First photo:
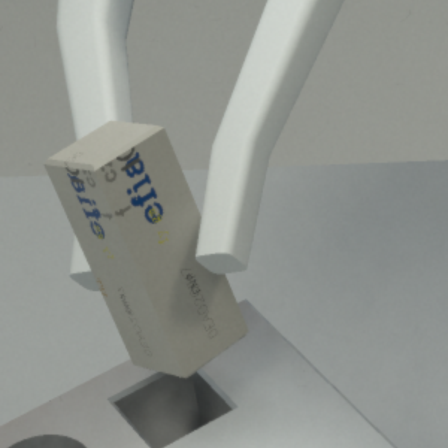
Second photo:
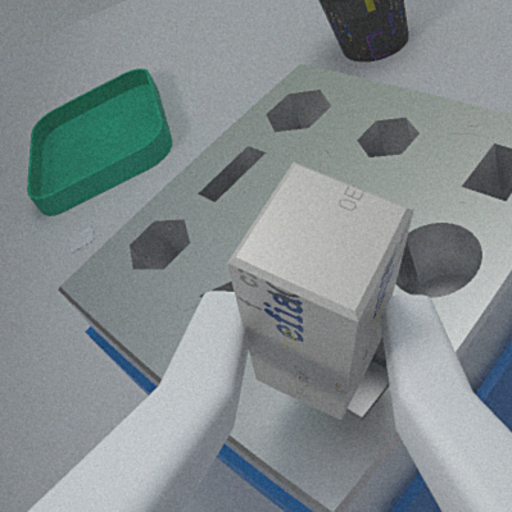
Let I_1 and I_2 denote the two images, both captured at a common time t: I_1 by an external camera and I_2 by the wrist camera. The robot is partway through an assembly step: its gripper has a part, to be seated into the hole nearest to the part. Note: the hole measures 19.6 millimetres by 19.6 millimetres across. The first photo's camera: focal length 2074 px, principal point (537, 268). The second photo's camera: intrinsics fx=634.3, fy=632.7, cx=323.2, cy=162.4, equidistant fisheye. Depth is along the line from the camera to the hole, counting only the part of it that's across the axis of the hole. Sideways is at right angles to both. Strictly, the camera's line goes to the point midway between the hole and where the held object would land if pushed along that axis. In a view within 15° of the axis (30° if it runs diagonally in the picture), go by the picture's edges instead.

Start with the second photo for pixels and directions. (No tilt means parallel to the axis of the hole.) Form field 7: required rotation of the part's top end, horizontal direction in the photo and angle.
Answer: Left, 11°
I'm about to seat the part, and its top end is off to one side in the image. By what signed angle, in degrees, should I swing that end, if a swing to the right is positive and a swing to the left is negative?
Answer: -11°
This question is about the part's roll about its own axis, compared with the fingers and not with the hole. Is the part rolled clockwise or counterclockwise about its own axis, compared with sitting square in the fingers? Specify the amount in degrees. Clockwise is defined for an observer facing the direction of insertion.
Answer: Clockwise, 25 degrees
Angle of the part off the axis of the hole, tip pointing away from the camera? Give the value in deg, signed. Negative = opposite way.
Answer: 18
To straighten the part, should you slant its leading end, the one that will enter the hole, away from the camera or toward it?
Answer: toward
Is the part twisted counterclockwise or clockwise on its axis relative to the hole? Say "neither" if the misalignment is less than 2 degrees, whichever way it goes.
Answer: Counterclockwise
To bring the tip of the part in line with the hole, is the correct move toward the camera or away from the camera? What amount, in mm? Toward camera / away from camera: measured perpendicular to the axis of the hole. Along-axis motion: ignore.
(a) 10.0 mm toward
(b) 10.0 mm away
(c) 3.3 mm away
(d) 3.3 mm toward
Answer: c
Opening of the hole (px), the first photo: (172, 402)
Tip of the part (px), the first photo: (192, 351)
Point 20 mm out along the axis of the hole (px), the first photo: (157, 338)
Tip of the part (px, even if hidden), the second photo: (319, 362)
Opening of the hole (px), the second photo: (353, 361)
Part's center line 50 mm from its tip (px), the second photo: (323, 242)
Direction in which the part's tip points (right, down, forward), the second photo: [-0.02, 0.61, 0.79]
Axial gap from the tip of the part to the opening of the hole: 11.3 mm
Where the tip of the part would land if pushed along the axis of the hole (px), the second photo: (334, 386)
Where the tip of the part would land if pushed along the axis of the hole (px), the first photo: (200, 387)
